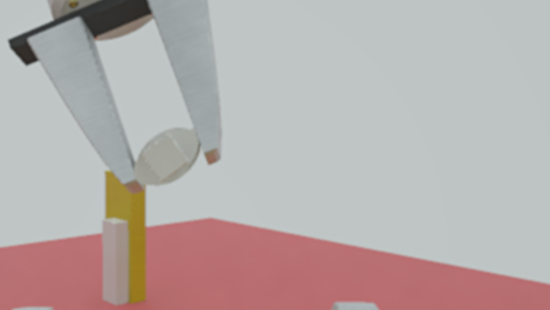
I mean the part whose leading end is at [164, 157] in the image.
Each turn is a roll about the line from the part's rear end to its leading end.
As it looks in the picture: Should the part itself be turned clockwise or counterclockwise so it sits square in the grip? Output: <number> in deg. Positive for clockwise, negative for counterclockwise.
15.5
